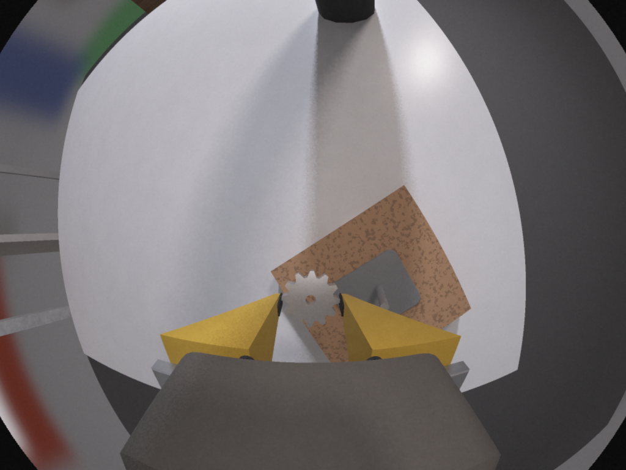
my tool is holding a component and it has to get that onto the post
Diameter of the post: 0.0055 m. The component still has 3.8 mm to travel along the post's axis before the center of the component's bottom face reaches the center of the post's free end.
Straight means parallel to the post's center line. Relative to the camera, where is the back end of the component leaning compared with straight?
Toward the camera
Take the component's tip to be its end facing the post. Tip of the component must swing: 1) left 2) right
2
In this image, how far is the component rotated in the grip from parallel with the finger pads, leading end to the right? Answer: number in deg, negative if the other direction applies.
0
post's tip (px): [384, 307]
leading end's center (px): [310, 297]
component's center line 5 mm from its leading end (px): [310, 299]
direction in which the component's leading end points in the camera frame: [-0.01, 0.04, 1.00]
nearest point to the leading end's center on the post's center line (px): [385, 309]
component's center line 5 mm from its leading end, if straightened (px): [308, 299]
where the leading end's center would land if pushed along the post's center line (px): [312, 295]
